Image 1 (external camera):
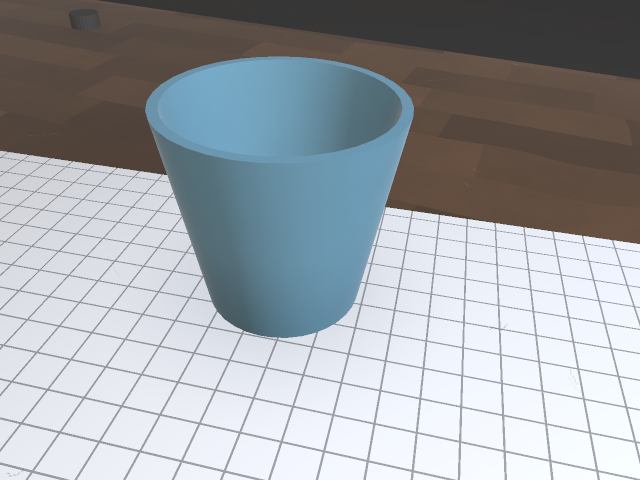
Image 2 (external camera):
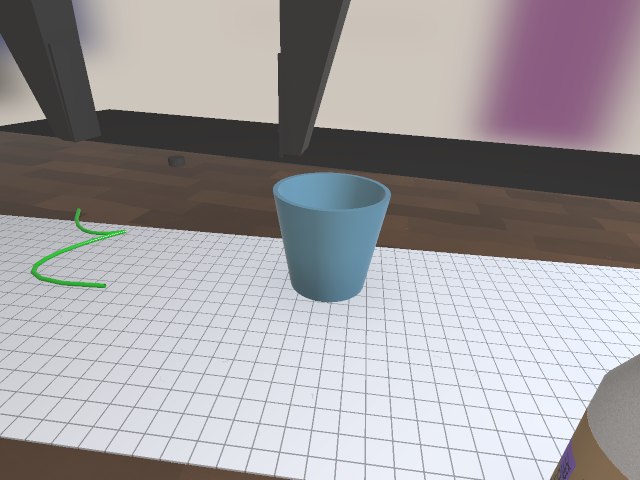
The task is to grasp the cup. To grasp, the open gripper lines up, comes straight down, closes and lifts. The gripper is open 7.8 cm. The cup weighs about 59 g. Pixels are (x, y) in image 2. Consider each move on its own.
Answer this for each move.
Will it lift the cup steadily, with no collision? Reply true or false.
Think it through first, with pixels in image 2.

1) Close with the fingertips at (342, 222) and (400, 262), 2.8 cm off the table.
Way in: clear.
The fingers overlap it by 4.8 cm from their tips.
They meet a corner or a slope.
That's too steep for friction to hold.
Answer: false

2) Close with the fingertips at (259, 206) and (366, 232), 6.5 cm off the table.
Way in: clear.
The fingers overlap it by 1.0 cm from their tips.
They meet a corner or a slope.
That's too steep for friction to hold.
Answer: false
